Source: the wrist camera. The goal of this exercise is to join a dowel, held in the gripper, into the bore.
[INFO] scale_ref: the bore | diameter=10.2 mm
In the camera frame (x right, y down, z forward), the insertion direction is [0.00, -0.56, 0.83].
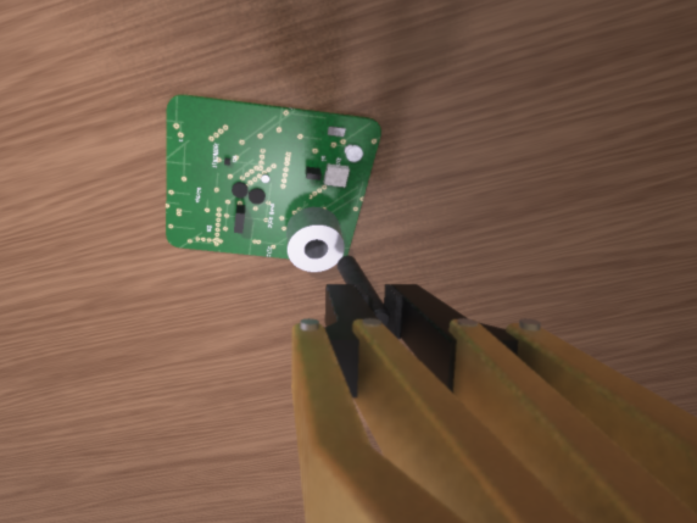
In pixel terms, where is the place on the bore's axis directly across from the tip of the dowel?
[317, 258]
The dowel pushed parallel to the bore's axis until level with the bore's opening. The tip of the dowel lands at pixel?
[343, 253]
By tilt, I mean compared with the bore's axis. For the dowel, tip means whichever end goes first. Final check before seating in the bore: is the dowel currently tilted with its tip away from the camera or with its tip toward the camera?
It is tilted with its tip 6° away from the camera.
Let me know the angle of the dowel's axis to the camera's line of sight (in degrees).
34°
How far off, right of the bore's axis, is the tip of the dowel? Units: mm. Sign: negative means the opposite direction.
10.9
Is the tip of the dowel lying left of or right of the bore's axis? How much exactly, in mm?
Right, 10.9 mm
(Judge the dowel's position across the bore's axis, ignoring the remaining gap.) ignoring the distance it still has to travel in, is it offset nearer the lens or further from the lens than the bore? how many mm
further from the lens, 5.0 mm
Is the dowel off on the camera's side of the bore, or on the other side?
the other side
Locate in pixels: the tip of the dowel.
[346, 263]
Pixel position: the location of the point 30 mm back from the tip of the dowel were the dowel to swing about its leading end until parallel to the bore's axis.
[358, 314]
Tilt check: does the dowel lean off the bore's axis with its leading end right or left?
Left
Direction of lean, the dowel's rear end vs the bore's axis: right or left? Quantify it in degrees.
Right, 9°
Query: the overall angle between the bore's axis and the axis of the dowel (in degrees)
11°
